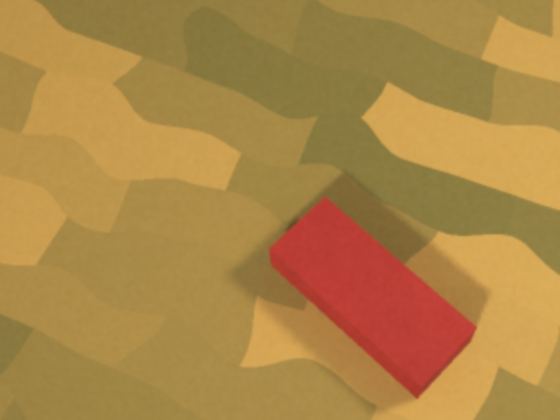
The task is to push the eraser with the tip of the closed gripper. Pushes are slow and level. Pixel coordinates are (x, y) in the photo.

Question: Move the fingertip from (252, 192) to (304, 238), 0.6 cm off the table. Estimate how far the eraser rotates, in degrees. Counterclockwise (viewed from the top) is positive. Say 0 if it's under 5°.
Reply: 0
